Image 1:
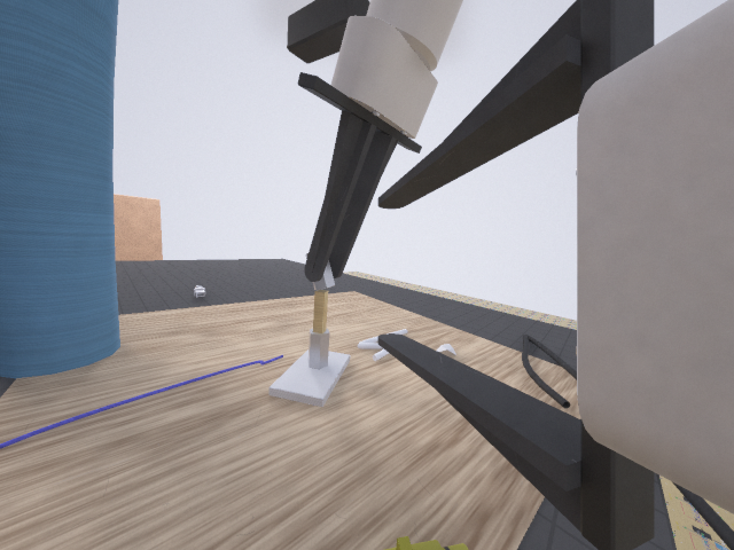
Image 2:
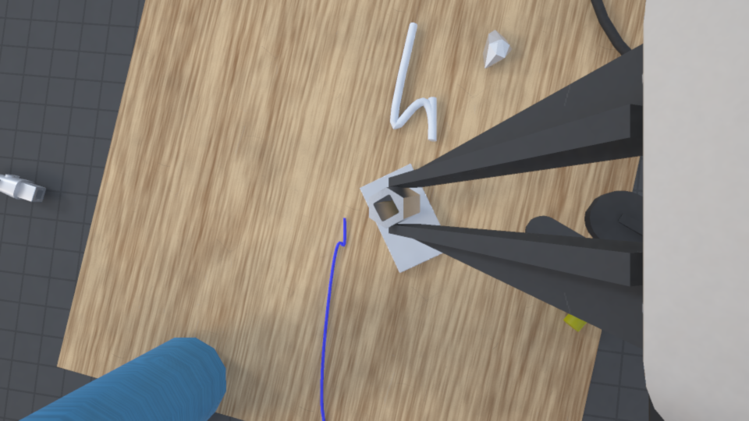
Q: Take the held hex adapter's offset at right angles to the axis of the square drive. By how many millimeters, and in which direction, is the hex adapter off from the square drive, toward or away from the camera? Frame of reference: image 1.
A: 1.0 mm toward the camera
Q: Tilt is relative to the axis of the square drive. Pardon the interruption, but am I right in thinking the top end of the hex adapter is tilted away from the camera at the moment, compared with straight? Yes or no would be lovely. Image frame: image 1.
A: Yes
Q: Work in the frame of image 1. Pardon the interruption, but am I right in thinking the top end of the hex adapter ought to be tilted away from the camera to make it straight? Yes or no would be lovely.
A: No
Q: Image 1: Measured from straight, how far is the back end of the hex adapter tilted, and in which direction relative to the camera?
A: 8°, away from the camera
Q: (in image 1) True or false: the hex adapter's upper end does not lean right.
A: true
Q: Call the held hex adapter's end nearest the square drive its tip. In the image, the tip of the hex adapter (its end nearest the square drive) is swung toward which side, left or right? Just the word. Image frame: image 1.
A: right
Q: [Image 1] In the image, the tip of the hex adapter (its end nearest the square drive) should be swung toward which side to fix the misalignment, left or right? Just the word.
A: left
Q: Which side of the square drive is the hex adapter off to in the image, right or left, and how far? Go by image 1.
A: Right, 2.6 mm
